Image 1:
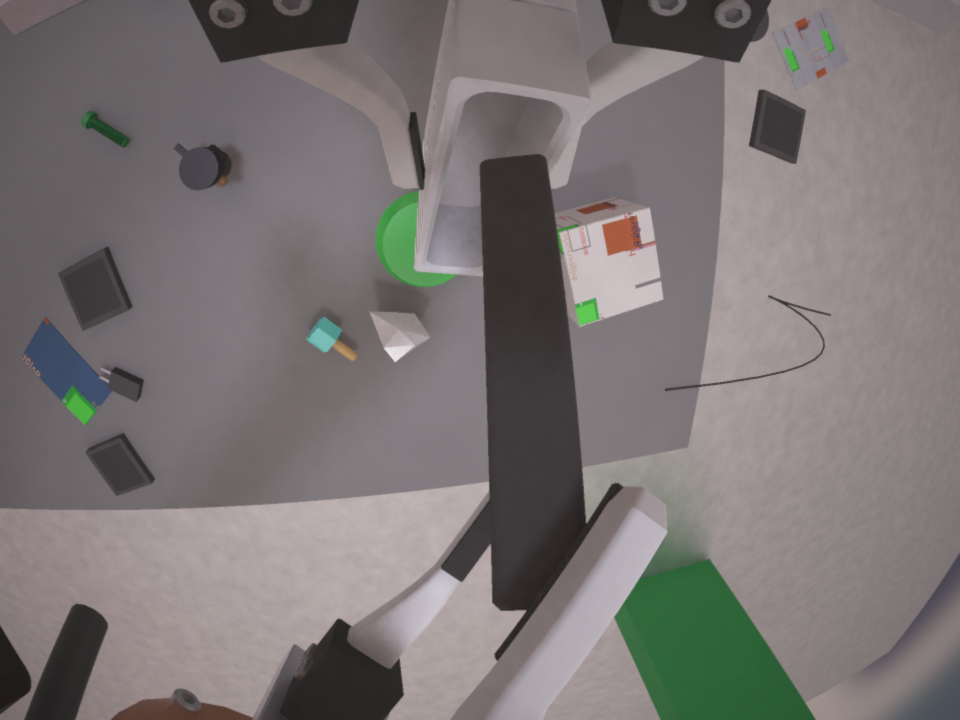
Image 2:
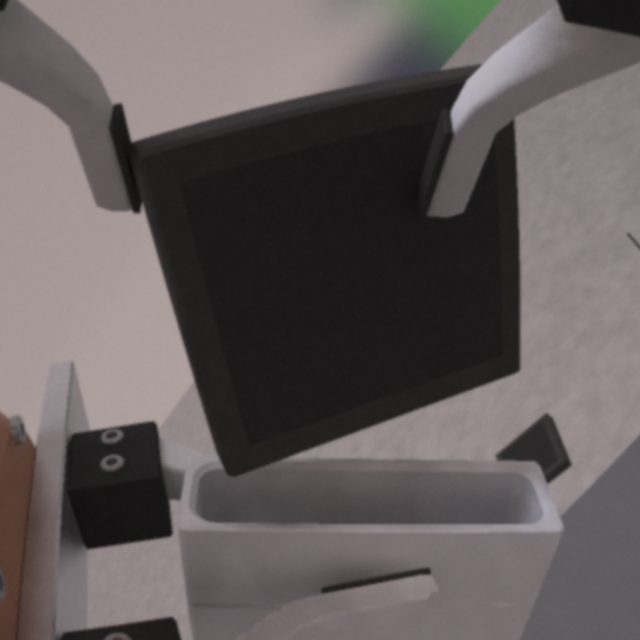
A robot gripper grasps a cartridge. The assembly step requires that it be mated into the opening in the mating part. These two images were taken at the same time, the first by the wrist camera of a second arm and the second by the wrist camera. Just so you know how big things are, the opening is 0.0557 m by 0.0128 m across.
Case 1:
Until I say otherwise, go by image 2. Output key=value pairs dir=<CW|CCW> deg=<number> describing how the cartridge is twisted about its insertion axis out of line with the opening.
dir=CCW deg=20
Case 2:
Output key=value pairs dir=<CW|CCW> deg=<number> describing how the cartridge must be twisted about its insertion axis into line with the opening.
dir=CW deg=20
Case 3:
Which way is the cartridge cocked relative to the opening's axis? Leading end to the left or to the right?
right
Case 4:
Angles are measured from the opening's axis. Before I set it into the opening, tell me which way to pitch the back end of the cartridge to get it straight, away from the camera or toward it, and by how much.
Away from the camera by 2°
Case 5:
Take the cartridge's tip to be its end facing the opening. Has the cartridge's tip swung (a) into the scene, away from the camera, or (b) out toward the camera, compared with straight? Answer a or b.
a
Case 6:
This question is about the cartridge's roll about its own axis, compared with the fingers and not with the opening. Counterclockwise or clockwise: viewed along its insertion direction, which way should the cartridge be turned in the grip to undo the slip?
It should be turned clockwise in the grip.
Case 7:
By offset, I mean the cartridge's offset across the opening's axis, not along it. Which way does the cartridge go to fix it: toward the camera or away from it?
Toward the camera, 8.3 mm.
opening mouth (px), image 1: [477, 209]
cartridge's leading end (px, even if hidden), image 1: [527, 267]
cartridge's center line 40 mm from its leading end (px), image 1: [544, 520]
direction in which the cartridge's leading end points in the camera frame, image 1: [-0.02, -0.92, 0.40]
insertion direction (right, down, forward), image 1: [0.01, -0.98, 0.21]
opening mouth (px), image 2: [373, 492]
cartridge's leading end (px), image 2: [374, 410]
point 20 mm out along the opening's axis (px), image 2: [387, 386]
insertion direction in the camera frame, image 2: [-0.03, 0.77, 0.63]
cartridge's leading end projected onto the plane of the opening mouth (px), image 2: [369, 458]
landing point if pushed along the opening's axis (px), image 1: [526, 214]
